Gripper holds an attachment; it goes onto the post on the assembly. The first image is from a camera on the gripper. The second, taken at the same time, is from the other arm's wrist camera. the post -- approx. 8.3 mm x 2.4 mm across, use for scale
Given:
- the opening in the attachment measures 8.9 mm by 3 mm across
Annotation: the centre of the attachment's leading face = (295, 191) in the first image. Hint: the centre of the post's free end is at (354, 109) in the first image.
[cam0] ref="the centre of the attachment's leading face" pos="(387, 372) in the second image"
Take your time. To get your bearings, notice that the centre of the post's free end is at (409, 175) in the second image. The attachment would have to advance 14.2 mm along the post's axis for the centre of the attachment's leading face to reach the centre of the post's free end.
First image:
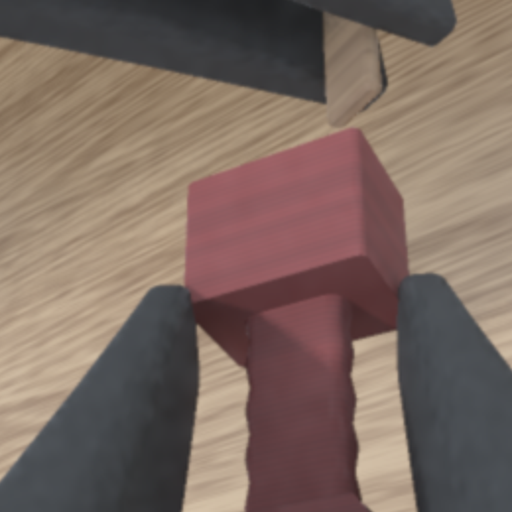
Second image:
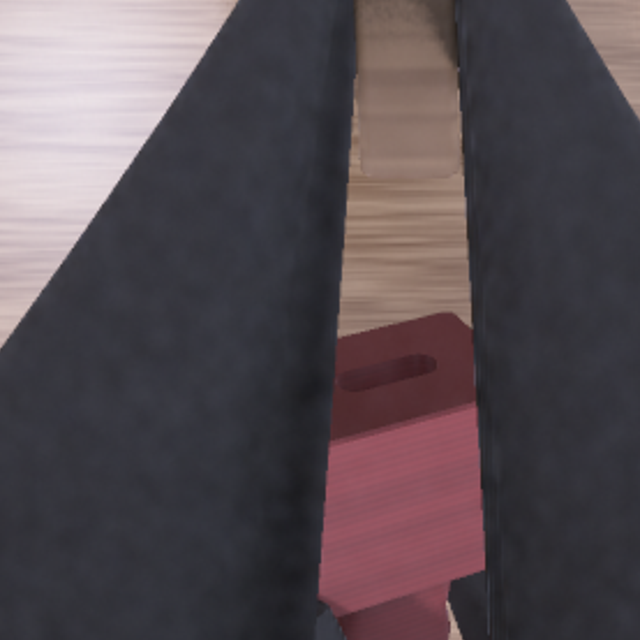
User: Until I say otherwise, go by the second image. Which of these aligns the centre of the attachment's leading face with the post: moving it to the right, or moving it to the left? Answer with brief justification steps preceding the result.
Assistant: Leading end at (387, 372), post at (409, 175)
Gap along the axis ≈ 14.2 mm
Pushed straight on, it lands at (381, 212)
Its miss has a component of 30.0 px to the left
Scale that way ≈ 12.4 px/mm
Offset = 30.0 / 12.4 = 2.4 mm
Answer: right
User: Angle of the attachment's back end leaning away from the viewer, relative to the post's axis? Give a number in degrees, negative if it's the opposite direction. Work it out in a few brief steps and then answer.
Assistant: Leading end at (387, 372)
20 mm back along its center line: (389, 577)
If it were straight, that would be at (394, 579)
The difference has a component of 2.4 px away from the viewer
At about 8.1 px/mm, that's 2.4 / 8.1 = 0.3 mm
Its back end leans asin(0.3 / 20) = 1° that way, so its leading end points toward the viewer
Answer: 1
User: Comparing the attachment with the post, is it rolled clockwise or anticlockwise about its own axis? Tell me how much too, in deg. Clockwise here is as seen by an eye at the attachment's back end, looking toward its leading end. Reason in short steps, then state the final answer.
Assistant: Across its leading end, its midline runs from (275, 401) to (491, 345)
Matched to the post, that would run from (268, 368) to (508, 377)
So it's rolled about 28° clockwise
Answer: clockwise, 28 degrees
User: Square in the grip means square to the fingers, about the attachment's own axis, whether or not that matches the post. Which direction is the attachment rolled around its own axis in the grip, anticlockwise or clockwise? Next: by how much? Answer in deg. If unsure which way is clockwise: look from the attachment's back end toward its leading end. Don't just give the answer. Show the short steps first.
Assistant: Across its leading end, its midline runs from (275, 401) to (491, 345)
Square in the fingers, that would run from (303, 424) to (461, 326)
So it's rolled about 23° anticlockwise
Answer: anticlockwise, 23 degrees
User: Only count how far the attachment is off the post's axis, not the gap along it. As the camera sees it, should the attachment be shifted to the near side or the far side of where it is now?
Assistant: the far side
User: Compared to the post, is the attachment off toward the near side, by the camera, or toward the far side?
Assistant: Toward the near side, 7.0 mm.
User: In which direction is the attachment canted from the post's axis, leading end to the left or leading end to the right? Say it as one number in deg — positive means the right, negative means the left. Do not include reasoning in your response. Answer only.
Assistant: 1
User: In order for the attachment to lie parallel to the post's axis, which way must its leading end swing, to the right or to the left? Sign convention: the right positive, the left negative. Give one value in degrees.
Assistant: -1
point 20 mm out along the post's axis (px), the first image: (363, 248)
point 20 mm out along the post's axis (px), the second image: (416, 387)
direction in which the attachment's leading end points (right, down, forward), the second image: [-0.04, -0.96, -0.29]
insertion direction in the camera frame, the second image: [-0.06, -0.96, -0.27]
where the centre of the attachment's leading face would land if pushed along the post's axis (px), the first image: (293, 95)
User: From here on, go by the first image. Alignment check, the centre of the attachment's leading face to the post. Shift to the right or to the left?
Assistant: right
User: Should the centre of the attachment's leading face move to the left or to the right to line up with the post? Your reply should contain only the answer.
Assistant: right
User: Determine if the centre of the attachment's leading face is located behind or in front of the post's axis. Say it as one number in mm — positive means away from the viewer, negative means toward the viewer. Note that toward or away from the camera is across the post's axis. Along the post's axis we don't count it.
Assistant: -2.9
